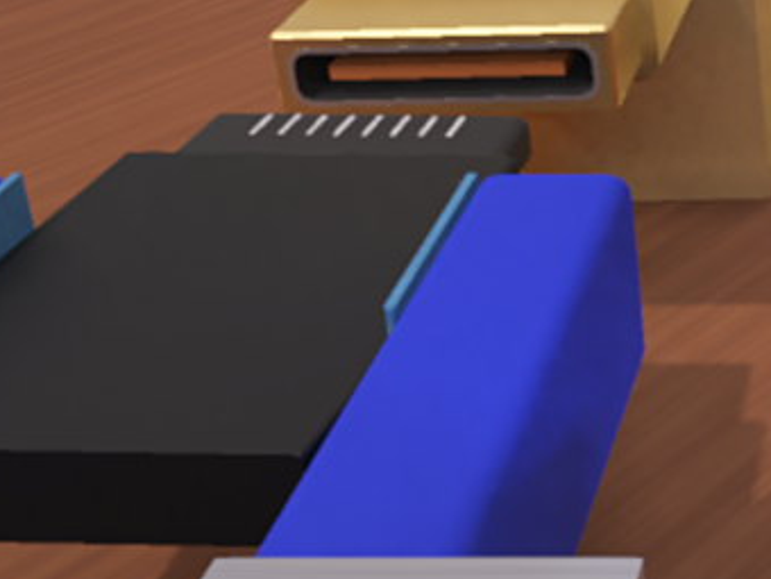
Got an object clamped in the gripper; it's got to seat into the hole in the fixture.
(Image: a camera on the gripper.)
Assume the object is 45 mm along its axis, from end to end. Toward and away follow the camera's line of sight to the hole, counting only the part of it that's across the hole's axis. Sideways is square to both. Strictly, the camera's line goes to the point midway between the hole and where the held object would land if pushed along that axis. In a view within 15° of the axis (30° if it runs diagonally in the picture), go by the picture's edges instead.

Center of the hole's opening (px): [444, 74]
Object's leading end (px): [372, 137]
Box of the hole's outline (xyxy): [294, 47, 593, 100]
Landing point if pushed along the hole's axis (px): [421, 76]

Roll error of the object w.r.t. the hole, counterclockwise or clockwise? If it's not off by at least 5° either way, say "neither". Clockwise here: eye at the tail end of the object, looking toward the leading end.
neither

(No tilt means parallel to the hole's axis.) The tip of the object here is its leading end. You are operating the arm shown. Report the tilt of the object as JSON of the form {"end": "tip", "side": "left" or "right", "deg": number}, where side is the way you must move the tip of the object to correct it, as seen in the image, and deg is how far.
{"end": "tip", "side": "left", "deg": 2}

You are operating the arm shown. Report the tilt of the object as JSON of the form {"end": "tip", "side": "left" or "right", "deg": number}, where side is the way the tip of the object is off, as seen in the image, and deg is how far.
{"end": "tip", "side": "right", "deg": 2}

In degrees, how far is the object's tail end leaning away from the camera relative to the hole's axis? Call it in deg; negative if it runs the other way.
-1

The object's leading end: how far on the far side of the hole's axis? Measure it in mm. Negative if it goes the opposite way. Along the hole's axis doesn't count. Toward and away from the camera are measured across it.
+1.7

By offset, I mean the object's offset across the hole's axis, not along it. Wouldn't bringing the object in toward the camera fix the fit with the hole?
Yes
